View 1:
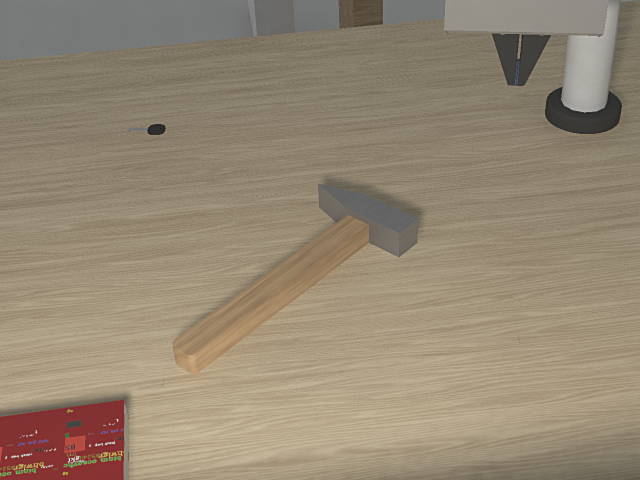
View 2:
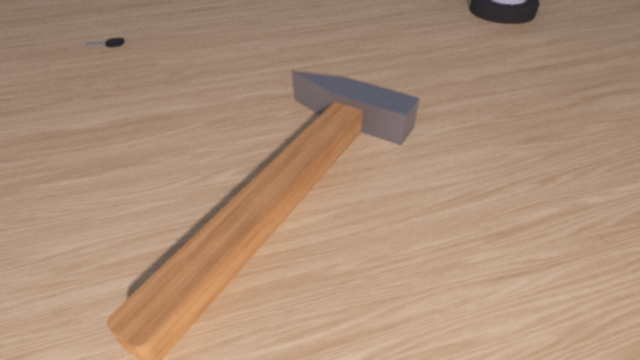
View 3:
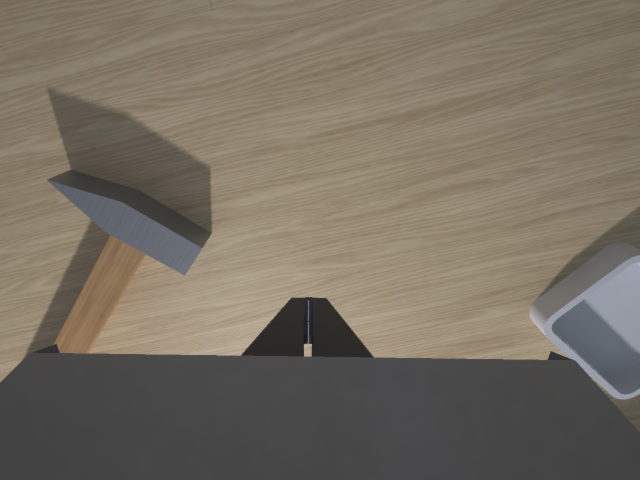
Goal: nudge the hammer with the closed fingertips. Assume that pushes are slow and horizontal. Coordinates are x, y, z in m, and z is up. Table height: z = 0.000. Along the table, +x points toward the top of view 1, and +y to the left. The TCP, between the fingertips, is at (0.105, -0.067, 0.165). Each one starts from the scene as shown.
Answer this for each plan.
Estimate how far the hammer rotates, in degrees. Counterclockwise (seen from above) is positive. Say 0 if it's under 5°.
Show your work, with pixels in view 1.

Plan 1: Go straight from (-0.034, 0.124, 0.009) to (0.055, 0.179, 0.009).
Center of mass: (360, 227)
Path: (322, 310) to (268, 253)
Looking along the push, its line passes 0.097 m left of the center of mass.
Pushing on the left turns it clockwise.
Answer: -34

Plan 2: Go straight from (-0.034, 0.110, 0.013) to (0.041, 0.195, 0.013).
Center of mass: (360, 227)
Path: (336, 307) to (250, 260)
Looking along the push, its line passes 0.107 m left of the center of mass.
Pushing on the left turns it clockwise.
Answer: -31

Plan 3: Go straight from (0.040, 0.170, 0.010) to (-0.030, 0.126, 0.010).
Center of mass: (360, 227)
Path: (275, 262) to (319, 307)
Looking along the push, its line passes 0.098 m right of the center of mass.
Pushing on the right turns it counterclockwise.
Answer: 31

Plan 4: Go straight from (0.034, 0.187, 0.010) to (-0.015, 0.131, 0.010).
Center of mass: (360, 227)
Path: (258, 266) to (314, 296)
Looking along the push, its line passes 0.107 m right of the center of mass.
Pushing on the right turns it counterclockwise.
Answer: 27

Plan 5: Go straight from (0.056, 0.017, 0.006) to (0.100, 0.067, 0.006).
Center of mass: (360, 227)
Path: (427, 250) to (376, 225)
Looking along the push, its line passes 0.022 m right of the center of mass.
Pushing on the right turns it counterclockwise.
Answer: 21

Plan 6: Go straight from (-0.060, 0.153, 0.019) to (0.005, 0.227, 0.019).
Center of mass: (360, 227)
Path: (290, 321) to (215, 278)
Looking along the push, its line passes 0.155 m left of the center of mass.
Pushing on the left turns it clockwise.
Answer: -23

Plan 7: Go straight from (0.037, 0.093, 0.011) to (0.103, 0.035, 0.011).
Center of mass: (360, 227)
Path: (353, 260) to (406, 219)
Looking along the push, its line passes 0.025 m right of the center of mass.
Pushing on the right turns it counterclockwise.
Answer: 39

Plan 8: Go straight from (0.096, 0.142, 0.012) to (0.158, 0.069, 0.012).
Center of mass: (360, 227)
Path: (305, 226) to (372, 190)
Looking along the push, its line passes 0.045 m left of the center of mass.
Pushing on the left turns it clockwise.
Answer: -47
